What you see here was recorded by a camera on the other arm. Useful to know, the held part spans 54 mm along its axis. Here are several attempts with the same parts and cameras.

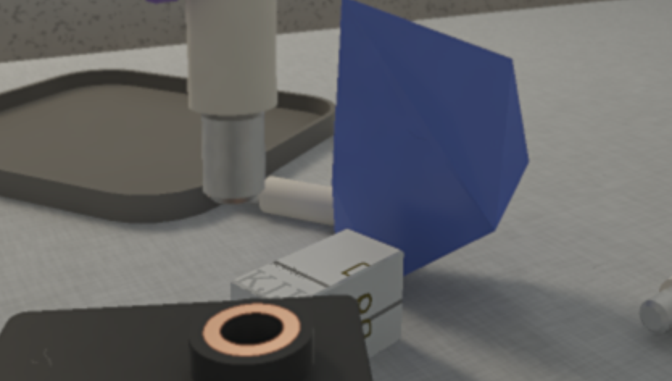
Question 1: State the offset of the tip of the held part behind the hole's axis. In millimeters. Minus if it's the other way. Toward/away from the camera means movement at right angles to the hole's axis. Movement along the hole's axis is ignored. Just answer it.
+3
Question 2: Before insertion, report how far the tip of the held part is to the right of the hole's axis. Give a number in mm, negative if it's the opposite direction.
-2
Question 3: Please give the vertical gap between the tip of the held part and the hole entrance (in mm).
20

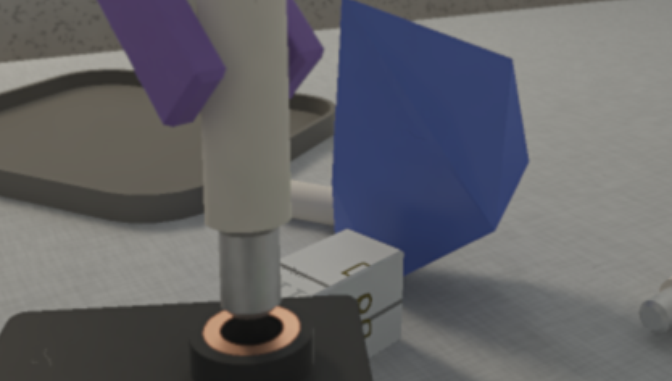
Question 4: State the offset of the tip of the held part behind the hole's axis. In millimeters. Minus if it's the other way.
0
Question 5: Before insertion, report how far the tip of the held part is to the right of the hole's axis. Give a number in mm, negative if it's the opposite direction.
0
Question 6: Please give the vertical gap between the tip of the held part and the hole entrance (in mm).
3

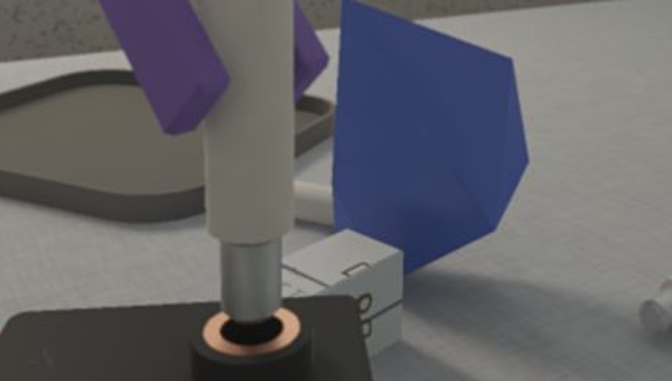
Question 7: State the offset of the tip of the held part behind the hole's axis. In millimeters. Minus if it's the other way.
0
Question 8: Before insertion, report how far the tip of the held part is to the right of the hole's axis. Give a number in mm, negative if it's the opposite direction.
0
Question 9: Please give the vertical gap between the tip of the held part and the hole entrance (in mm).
3

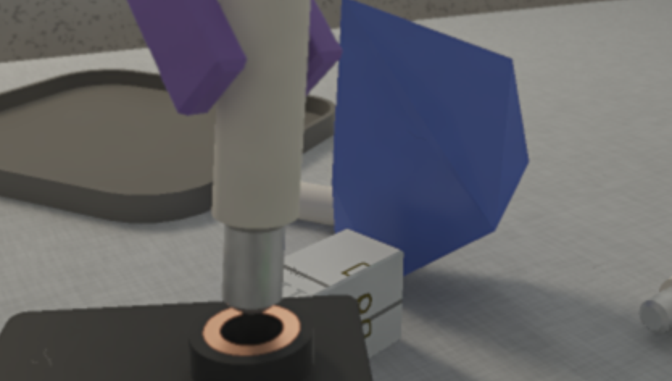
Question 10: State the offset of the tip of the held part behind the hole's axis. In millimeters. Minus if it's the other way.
0
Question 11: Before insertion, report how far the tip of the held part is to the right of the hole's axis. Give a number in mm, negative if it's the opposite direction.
0
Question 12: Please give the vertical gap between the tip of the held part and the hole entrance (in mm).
4

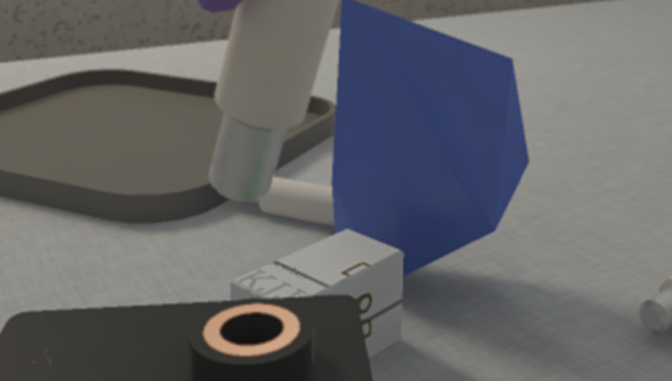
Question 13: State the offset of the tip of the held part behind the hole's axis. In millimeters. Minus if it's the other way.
0
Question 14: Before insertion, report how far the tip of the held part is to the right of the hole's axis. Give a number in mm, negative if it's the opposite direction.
-2
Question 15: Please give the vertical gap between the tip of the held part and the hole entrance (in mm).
22

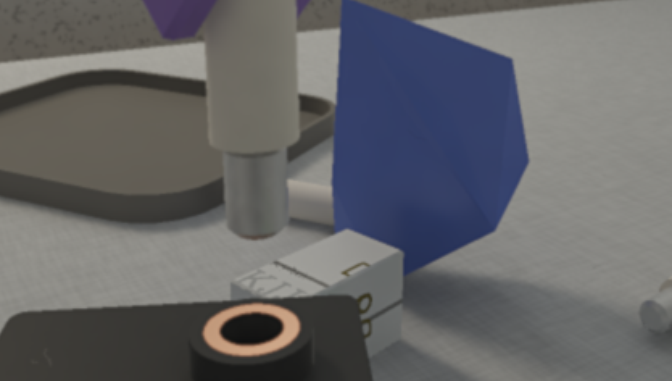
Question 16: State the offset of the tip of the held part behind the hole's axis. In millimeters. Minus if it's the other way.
-1
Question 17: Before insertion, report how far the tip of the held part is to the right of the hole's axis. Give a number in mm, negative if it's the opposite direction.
+1
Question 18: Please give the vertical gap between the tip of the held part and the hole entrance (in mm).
16
